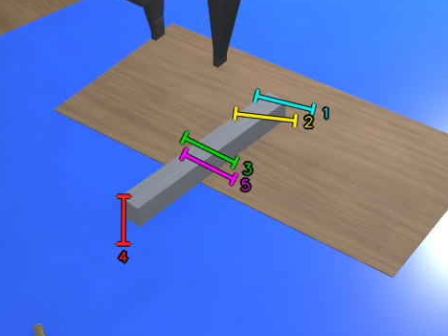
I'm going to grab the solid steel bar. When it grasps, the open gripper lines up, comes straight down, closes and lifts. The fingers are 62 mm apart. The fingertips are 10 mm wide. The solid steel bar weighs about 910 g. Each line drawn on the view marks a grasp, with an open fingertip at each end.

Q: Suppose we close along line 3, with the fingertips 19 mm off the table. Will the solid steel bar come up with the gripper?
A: Yes.
